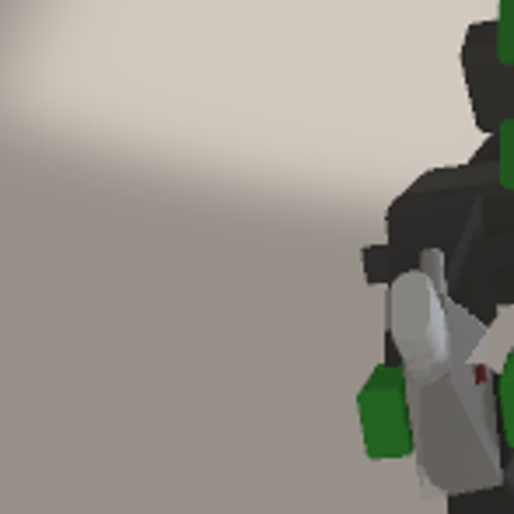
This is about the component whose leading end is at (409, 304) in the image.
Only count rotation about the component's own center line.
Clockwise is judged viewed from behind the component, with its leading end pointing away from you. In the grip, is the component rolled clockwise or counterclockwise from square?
clockwise

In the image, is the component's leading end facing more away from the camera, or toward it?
toward

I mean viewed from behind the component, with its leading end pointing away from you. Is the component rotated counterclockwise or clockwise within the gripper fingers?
clockwise
